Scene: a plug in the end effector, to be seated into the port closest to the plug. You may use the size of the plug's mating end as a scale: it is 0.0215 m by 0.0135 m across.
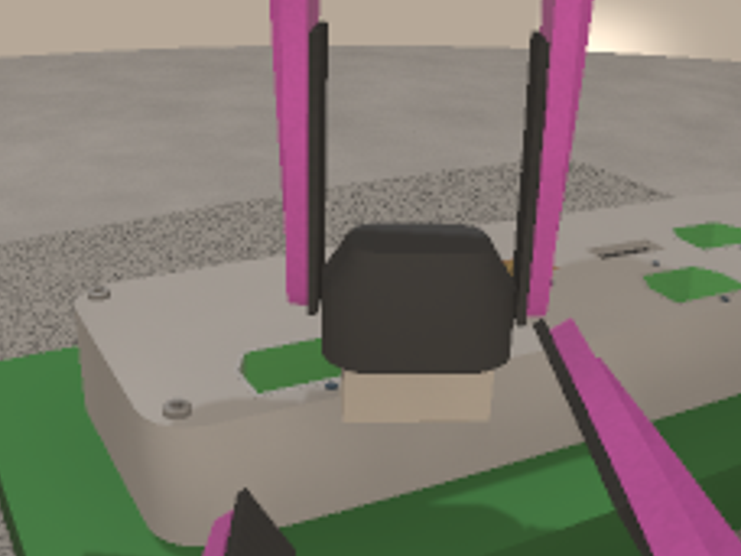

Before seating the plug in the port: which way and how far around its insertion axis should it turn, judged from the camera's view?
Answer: counterclockwise 24°
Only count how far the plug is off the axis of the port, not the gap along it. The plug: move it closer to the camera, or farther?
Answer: Farther
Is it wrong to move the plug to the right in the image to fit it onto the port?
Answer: Yes
